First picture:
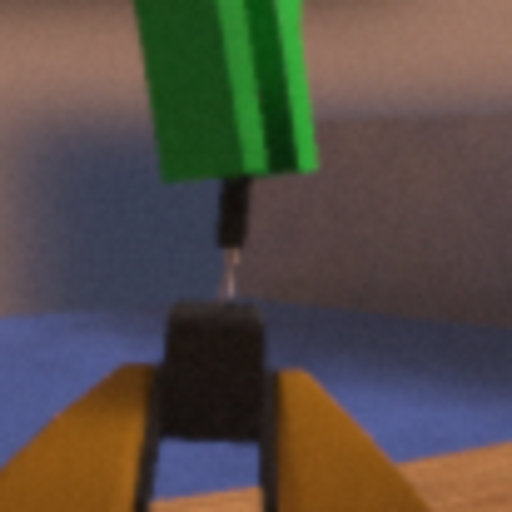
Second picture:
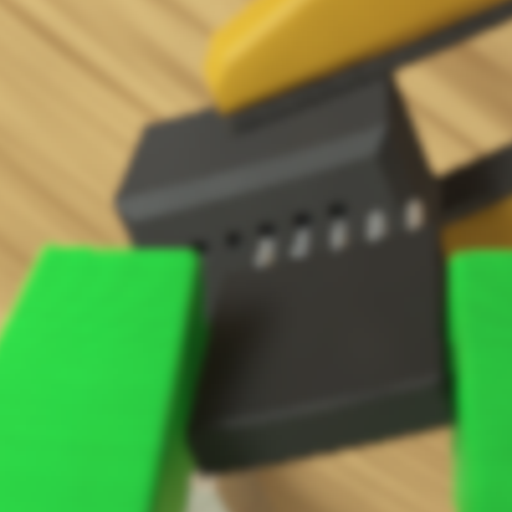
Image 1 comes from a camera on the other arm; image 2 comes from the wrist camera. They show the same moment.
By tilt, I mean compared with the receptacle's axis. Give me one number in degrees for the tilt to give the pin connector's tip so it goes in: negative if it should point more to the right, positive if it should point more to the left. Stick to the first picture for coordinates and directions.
-2.6°
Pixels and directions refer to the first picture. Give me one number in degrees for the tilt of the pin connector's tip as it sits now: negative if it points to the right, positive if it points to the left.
+2.6°
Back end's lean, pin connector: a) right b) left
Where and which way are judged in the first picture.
a
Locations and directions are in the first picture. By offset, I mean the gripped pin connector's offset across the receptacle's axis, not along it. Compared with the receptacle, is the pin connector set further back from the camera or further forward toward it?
Further forward
